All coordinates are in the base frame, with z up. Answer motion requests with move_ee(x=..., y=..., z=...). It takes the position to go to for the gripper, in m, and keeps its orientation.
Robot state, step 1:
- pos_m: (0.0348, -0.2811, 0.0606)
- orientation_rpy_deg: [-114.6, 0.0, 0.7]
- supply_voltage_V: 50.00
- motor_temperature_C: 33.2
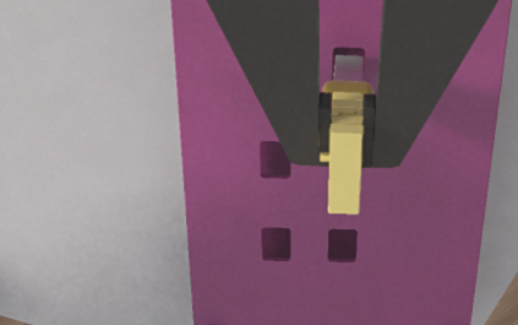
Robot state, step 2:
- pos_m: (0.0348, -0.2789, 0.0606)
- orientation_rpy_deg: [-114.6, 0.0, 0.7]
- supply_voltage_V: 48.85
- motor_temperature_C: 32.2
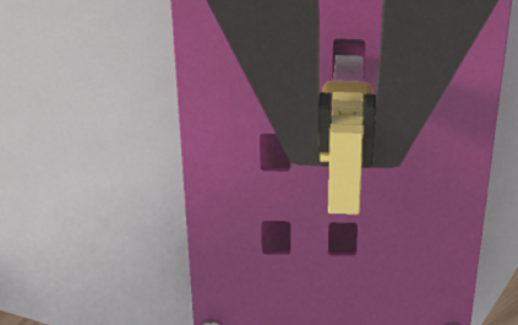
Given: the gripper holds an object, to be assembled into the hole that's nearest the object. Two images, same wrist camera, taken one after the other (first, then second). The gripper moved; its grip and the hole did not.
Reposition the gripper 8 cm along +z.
move_ee(x=0.0348, y=-0.2789, z=0.1406)
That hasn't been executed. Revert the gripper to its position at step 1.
move_ee(x=0.0348, y=-0.2811, z=0.0606)
